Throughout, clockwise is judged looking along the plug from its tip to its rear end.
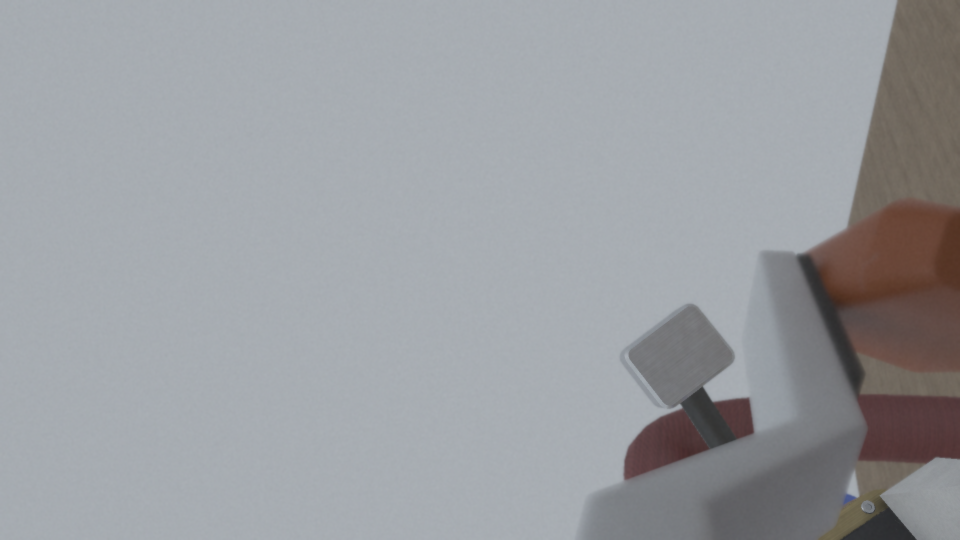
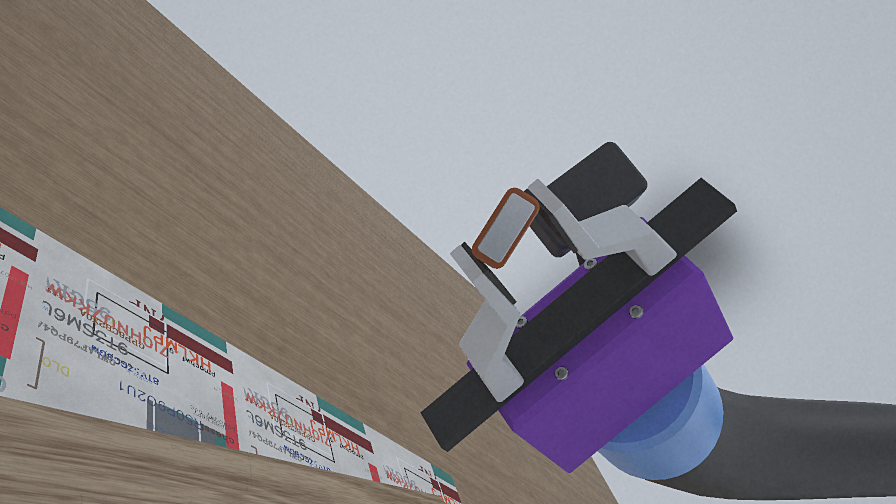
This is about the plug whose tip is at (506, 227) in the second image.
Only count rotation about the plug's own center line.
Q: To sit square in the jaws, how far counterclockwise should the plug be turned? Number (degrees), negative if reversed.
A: -17.4

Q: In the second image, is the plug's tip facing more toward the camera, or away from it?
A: toward

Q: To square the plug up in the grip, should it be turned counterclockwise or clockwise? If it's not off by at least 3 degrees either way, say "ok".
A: clockwise
